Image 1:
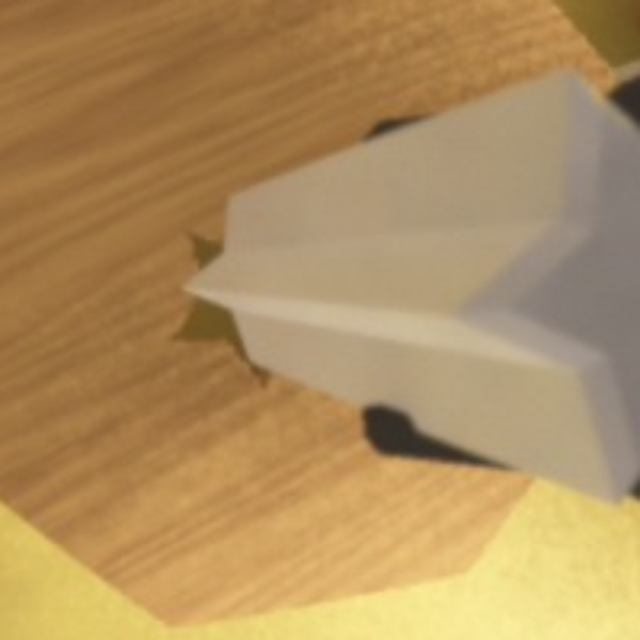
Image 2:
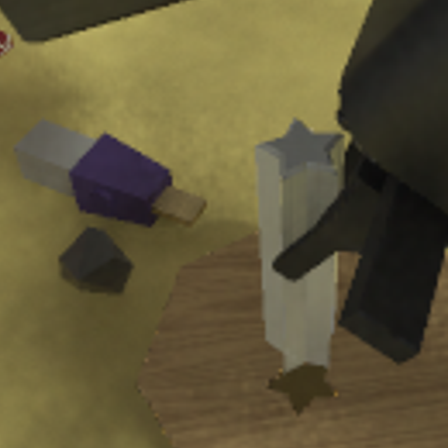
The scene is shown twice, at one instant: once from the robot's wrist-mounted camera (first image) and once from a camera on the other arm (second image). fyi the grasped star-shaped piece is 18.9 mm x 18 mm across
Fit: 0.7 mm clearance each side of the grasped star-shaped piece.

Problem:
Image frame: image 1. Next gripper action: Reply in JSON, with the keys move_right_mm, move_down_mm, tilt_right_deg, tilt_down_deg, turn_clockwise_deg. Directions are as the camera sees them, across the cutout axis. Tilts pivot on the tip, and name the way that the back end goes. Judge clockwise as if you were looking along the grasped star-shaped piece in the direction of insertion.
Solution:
{"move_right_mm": 1.5, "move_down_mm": 2.7, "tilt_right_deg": 1, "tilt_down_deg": -1, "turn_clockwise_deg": -19}
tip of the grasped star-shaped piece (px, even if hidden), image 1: [262, 275]
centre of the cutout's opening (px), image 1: [251, 298]
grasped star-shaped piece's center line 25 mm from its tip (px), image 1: [324, 276]
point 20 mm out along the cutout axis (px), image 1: [293, 300]
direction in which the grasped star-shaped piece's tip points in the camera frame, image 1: [-0.44, -0.02, 0.90]
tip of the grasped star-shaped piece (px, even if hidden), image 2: [301, 347]
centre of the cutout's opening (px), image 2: [303, 380]
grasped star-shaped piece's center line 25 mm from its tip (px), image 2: [302, 292]
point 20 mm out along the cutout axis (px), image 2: [305, 340]
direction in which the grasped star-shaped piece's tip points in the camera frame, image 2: [0.02, 0.59, 0.81]
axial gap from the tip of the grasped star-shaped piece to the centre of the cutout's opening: 12.1 mm
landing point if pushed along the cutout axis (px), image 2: [300, 370]
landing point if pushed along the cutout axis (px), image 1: [240, 276]
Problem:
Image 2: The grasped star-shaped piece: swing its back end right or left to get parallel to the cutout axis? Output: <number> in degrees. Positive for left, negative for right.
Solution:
-1.2
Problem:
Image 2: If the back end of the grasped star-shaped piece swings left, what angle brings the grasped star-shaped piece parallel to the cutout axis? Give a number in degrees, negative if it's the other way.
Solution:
-1.2
